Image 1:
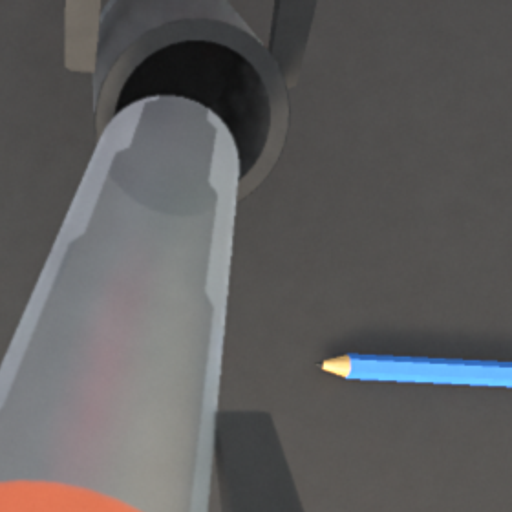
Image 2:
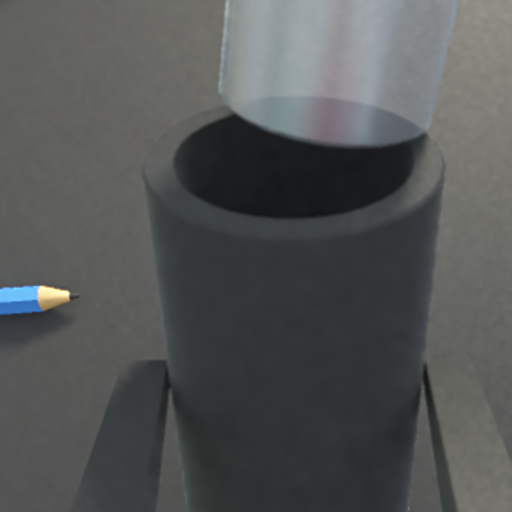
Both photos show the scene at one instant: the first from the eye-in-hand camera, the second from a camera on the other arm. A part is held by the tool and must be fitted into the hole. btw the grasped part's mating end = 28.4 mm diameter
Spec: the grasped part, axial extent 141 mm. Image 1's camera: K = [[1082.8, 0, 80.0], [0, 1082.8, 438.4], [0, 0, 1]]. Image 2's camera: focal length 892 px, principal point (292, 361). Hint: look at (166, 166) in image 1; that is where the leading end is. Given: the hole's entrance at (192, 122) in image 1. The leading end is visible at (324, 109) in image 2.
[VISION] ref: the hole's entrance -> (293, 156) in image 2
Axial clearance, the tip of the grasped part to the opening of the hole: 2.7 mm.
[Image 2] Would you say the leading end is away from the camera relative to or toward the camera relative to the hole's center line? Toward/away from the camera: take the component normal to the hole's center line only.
Away
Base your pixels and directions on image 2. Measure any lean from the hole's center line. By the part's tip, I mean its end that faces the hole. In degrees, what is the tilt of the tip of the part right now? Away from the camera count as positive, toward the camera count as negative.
-5°
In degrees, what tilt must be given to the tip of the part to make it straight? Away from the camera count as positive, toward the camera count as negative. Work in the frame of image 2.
+5°
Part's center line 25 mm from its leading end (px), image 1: (154, 213)
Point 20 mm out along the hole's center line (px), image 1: (201, 148)
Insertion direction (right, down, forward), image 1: [0.00, -0.49, 0.87]
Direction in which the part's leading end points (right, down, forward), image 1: [0.15, -0.54, 0.83]
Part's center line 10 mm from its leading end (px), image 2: (336, 32)
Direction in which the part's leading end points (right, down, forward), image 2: [-0.13, 0.81, 0.57]
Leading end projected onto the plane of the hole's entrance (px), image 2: (324, 127)
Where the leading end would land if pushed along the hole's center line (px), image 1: (165, 162)
